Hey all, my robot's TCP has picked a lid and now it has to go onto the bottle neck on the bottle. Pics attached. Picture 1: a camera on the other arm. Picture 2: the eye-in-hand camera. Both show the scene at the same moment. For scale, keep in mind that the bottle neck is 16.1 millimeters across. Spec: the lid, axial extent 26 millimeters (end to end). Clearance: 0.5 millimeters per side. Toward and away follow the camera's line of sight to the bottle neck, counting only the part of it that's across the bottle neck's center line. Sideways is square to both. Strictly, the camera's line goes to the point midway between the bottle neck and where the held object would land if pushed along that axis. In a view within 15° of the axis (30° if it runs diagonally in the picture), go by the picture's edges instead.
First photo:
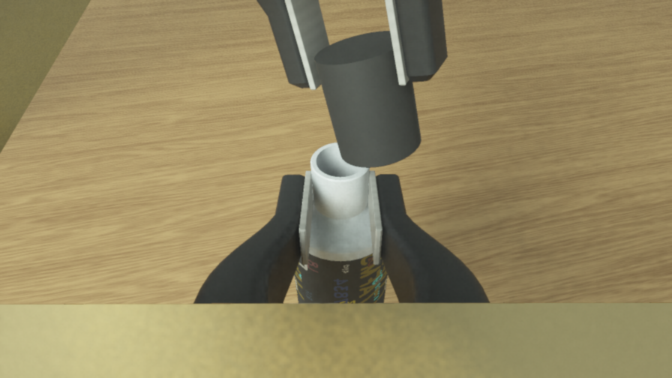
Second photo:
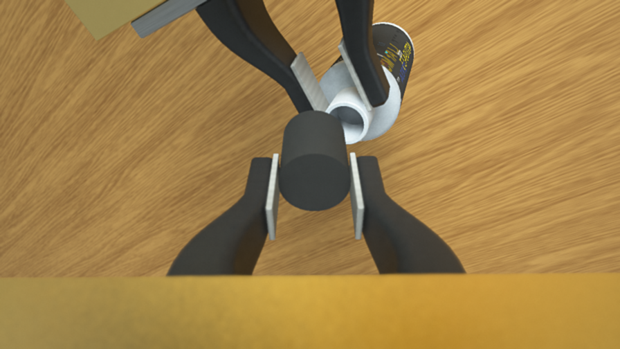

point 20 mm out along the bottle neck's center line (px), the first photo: [339, 96]
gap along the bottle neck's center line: 5 mm
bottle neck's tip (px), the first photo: [340, 160]
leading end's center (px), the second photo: [314, 137]
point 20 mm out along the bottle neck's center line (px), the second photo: [330, 150]
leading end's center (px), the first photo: [380, 146]
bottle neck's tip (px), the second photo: [345, 123]
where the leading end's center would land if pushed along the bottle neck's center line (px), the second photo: [318, 131]
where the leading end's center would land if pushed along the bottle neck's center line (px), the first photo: [379, 161]
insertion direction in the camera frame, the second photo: [0.29, -0.51, 0.81]
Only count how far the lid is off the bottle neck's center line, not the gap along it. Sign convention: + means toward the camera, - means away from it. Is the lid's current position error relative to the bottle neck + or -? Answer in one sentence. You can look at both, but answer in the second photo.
The error is -.
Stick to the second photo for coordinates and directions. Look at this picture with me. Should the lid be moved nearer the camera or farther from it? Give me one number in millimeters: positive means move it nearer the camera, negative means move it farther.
+8 mm
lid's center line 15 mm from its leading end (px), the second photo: [314, 162]
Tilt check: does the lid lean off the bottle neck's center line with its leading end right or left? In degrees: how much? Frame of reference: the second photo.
16.9° left
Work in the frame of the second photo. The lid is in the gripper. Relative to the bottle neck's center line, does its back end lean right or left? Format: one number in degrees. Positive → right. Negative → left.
16.9
